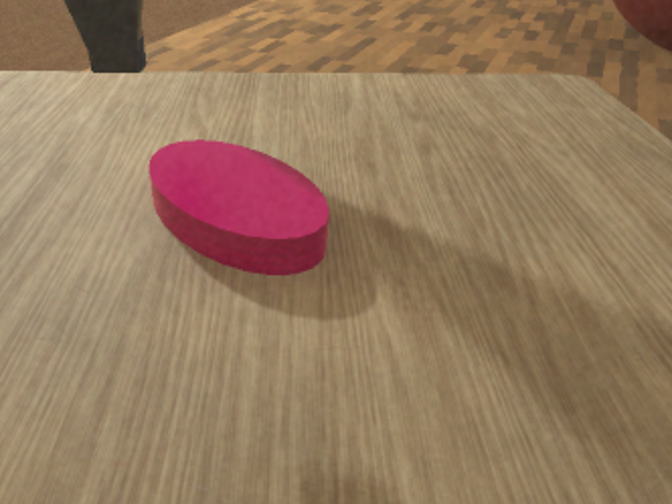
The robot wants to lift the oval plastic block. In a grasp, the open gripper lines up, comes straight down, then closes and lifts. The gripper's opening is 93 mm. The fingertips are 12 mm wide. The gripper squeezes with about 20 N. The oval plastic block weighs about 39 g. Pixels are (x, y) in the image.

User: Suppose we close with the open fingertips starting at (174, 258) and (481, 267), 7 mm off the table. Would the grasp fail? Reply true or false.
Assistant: true
